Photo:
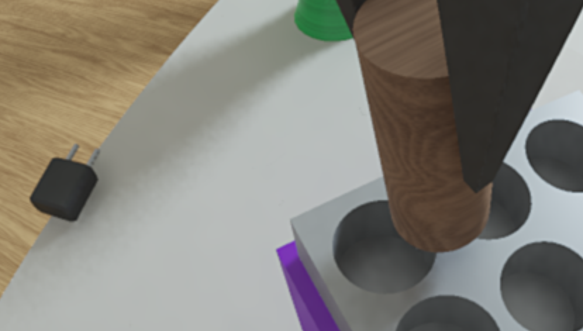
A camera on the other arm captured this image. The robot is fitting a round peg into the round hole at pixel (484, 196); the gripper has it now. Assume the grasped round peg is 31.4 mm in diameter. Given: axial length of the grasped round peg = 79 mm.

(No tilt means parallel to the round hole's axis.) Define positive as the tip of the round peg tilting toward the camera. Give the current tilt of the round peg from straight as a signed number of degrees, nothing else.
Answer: -4
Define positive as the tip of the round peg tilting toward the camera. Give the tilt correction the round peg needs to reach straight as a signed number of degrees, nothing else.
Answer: 4
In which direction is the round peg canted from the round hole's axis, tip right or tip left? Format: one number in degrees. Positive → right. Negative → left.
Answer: +7
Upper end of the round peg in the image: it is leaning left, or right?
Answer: left
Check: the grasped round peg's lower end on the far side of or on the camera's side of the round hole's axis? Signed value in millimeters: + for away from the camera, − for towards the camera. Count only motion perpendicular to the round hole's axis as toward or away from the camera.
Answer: -15.7
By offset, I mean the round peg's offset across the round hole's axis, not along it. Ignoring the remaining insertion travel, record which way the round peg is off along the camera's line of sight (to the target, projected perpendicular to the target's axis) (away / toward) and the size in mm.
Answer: Toward, 15.7 mm
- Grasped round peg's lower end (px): [440, 207]
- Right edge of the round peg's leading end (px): [488, 218]
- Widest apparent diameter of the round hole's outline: 98 px
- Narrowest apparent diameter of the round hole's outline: 82 px
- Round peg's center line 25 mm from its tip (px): [437, 164]
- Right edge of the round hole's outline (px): [531, 209]
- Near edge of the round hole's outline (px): [473, 237]
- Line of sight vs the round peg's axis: 29 degrees
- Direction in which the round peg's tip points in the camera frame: [0.09, 0.43, 0.90]
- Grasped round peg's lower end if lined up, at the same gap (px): [489, 179]
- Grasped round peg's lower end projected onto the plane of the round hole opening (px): [436, 223]
